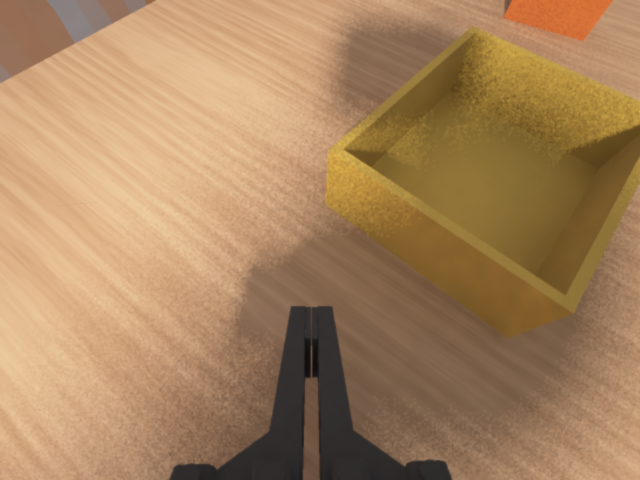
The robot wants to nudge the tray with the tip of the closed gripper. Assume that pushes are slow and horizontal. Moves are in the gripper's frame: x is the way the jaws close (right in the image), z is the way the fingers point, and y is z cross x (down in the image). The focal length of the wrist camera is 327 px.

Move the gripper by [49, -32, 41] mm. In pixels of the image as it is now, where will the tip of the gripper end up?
[426, 202]

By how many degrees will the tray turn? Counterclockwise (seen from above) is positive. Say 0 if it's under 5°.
0

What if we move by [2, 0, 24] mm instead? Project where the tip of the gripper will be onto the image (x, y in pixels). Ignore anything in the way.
[316, 288]
